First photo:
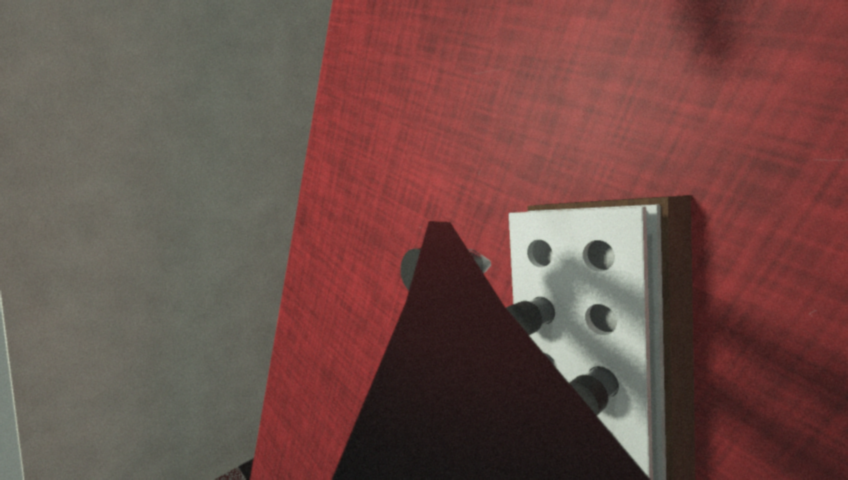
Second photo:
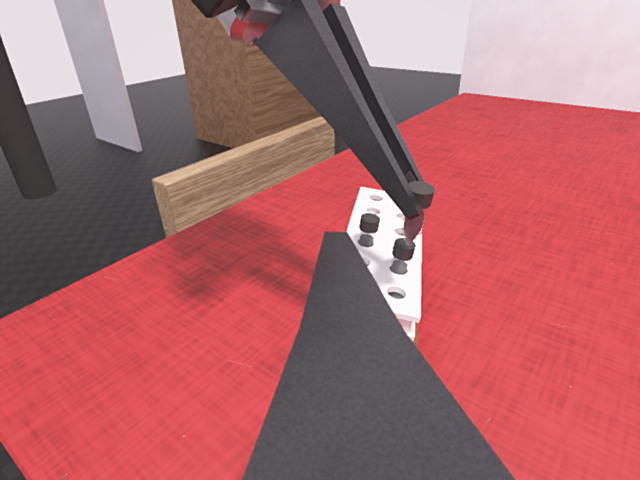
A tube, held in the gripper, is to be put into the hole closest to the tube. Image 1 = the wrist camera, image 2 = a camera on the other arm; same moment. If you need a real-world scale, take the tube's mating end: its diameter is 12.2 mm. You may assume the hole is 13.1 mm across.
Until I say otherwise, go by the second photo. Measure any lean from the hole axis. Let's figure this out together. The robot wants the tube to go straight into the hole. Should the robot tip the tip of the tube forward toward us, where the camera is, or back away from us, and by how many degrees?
Forward toward us, 4.9 degrees.
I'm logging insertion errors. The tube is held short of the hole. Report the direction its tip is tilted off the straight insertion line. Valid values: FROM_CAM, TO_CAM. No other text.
FROM_CAM
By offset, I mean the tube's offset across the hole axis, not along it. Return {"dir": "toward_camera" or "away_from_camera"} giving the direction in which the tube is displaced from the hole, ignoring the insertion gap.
{"dir": "toward_camera"}
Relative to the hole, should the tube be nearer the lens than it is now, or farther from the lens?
Farther
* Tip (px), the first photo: (487, 263)
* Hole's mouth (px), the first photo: (539, 253)
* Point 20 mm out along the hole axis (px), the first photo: (514, 259)
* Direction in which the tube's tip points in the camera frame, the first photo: [0.71, -0.02, 0.70]
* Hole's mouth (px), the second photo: (396, 292)
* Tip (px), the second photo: (408, 243)
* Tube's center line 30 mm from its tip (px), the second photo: (418, 201)
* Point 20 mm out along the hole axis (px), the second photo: (402, 268)
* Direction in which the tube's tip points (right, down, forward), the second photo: [-0.05, 0.80, 0.60]
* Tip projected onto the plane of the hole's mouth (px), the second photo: (396, 293)
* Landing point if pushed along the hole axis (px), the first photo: (539, 251)
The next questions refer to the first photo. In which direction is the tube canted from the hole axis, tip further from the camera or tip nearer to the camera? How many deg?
Further, 2.5 deg
